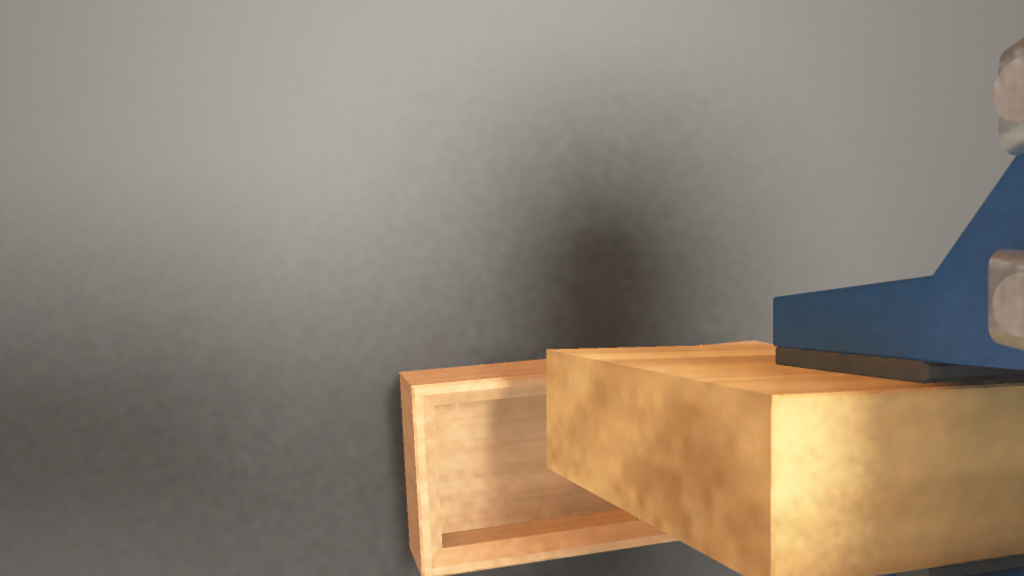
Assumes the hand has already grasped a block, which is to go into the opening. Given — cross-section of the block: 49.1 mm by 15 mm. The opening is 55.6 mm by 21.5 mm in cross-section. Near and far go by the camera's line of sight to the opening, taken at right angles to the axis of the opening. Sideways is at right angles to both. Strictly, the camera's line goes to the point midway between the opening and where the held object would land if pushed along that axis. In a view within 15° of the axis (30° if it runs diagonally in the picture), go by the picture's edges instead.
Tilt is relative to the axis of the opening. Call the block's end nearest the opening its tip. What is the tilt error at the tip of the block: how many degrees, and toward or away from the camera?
3.3° toward the camera
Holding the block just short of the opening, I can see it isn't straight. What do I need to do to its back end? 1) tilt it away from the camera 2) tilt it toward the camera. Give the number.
2
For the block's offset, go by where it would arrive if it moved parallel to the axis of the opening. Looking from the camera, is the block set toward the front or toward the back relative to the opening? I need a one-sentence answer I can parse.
It is set toward the back.
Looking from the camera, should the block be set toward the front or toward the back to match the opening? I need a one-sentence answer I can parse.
It should be set toward the front.
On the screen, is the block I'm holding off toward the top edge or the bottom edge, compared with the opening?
top
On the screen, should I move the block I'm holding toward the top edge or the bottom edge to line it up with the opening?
bottom
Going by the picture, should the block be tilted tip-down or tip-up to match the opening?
tip-up
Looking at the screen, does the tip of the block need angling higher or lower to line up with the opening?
Higher
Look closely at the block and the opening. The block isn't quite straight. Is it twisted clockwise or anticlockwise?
clockwise
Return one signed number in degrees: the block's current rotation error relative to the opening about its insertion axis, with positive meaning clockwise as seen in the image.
3.9
